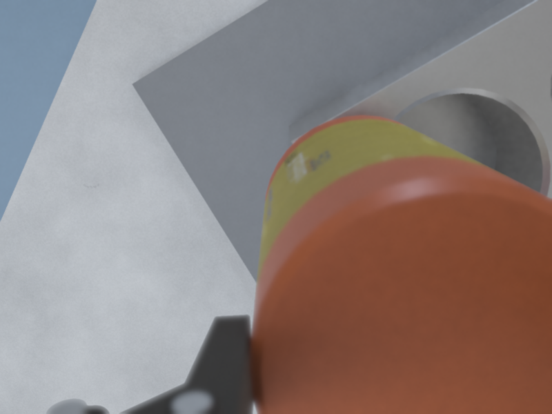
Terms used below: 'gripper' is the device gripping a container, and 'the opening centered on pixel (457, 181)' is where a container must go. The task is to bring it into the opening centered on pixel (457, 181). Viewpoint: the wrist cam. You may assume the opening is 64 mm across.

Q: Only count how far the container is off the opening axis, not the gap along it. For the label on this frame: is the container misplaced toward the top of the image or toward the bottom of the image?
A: Bottom
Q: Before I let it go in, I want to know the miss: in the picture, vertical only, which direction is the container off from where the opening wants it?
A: Down
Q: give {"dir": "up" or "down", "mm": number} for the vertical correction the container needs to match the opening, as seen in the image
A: {"dir": "up", "mm": 5}
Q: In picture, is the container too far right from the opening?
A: No
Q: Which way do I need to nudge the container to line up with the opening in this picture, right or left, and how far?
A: Right, 40 mm
